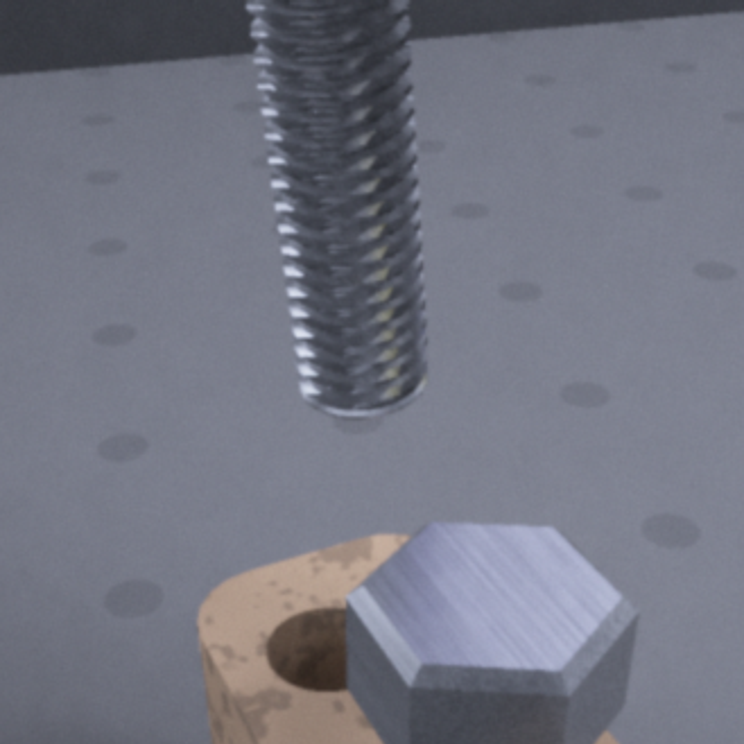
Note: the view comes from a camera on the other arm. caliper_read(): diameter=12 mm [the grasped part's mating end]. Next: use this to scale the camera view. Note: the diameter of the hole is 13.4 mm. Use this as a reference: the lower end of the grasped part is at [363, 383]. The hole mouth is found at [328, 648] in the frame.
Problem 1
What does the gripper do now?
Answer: Tilt the grasped part's top 4 degrees to the right and 4 degrees away from the viewer, pivoting on its tip. Move the grasped part 4 mm to the left and 1 mm away from the viewer. Then push it straight in.
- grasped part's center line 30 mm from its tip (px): [332, 49]
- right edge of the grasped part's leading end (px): [427, 378]
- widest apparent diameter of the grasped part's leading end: 128 px
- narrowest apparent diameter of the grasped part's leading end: 73 px
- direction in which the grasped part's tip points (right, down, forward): [0.11, 0.73, 0.67]
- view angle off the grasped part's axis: 55 degrees
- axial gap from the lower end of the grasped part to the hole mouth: 33 mm
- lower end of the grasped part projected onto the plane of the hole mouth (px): [367, 654]
